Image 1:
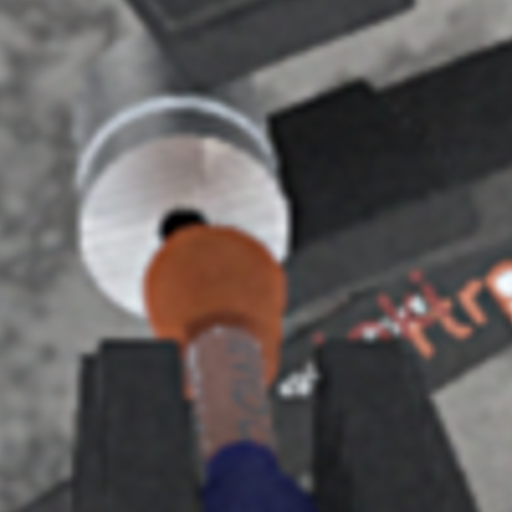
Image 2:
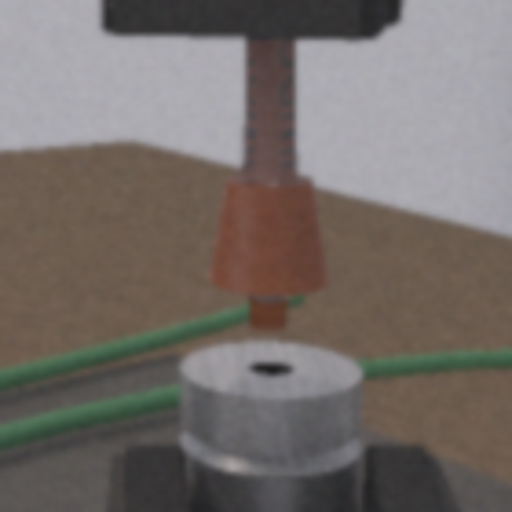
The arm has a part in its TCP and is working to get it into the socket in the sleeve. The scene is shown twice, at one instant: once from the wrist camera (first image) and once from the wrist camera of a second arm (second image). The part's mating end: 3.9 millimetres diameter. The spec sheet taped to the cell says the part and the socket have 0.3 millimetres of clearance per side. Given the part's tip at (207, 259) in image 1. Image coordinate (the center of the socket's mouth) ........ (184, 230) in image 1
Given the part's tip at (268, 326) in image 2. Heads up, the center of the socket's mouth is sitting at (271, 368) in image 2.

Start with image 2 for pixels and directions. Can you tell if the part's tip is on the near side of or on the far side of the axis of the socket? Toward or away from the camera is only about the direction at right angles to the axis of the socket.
near side
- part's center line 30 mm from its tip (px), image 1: (243, 481)
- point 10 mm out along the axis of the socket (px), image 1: (193, 292)
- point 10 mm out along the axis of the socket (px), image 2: (272, 270)
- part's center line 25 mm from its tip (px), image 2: (270, 76)
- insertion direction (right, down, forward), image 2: [-0.01, 1.00, 0.04]
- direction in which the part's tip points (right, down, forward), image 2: [-0.01, 1.00, 0.04]
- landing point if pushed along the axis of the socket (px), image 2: (267, 373)
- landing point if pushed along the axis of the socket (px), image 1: (202, 230)
